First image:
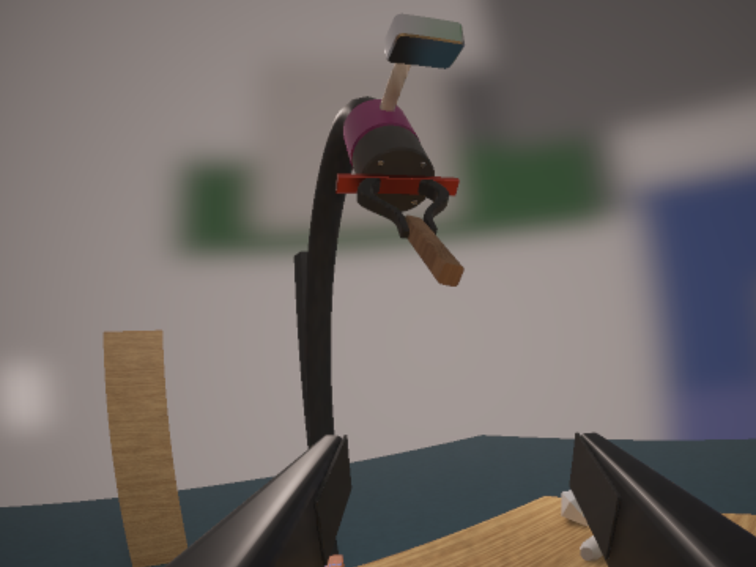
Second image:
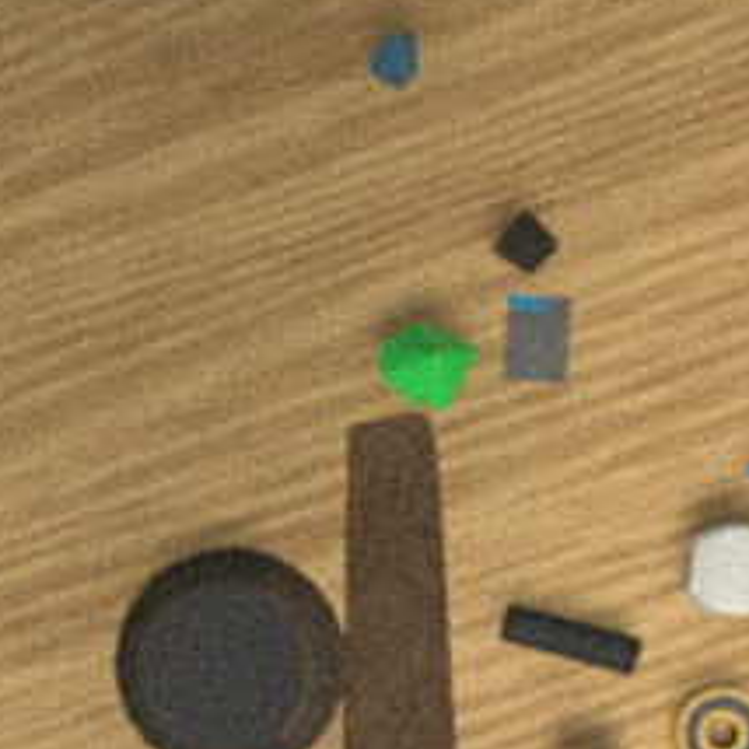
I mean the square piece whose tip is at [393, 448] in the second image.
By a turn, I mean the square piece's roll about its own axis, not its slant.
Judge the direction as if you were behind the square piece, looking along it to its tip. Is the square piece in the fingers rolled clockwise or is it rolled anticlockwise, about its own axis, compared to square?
Anticlockwise

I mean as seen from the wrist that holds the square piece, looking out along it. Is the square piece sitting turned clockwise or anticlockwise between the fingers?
Anticlockwise

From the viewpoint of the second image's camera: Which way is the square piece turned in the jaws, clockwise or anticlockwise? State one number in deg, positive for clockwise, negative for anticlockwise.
-13

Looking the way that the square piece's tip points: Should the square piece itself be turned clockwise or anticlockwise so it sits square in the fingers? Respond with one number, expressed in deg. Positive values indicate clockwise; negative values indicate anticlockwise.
13
